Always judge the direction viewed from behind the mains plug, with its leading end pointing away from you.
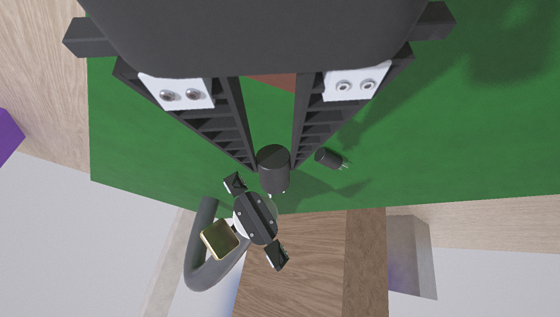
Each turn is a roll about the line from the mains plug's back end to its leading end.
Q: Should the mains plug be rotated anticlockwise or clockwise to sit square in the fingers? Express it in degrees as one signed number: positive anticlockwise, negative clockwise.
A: -19
